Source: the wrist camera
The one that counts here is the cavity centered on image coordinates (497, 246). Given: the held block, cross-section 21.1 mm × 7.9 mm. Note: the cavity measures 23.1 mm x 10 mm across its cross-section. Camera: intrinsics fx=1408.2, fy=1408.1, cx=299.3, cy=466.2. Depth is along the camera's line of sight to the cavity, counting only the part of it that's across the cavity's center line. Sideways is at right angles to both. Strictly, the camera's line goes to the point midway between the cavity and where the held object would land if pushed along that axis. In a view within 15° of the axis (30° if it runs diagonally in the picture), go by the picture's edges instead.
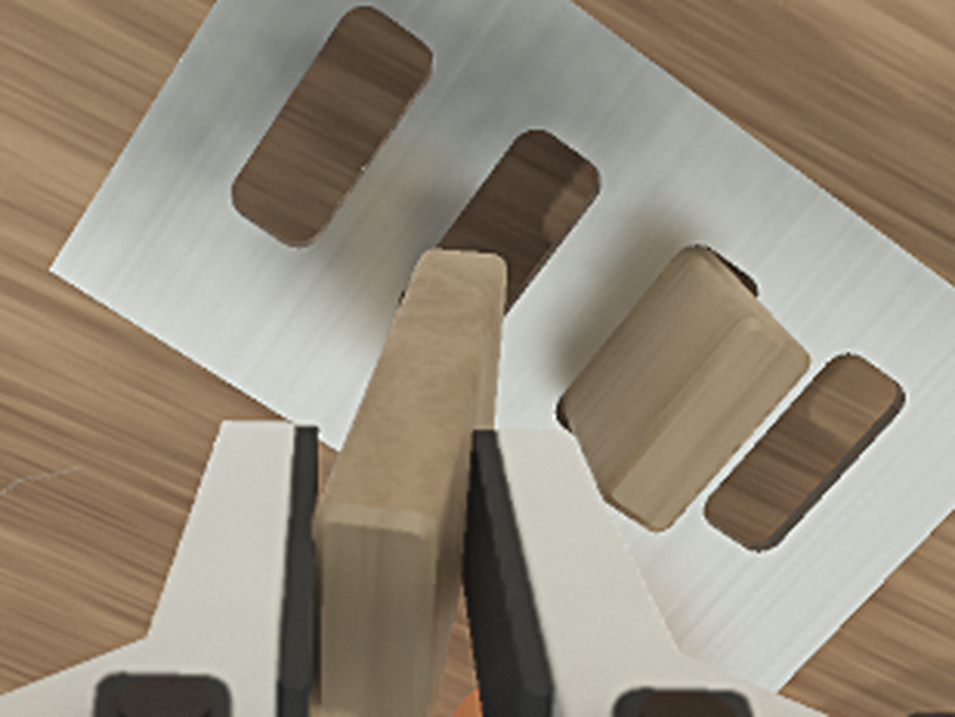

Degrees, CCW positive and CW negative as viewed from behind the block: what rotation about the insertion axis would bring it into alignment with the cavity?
-33°

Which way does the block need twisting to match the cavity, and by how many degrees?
Clockwise, 33°

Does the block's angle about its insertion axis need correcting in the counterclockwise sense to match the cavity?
No.

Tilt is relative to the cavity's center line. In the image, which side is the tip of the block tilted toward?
Right

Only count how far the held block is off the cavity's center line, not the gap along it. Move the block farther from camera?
No

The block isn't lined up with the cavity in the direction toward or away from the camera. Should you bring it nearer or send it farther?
Nearer

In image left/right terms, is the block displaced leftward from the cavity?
Yes

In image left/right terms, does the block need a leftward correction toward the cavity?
No
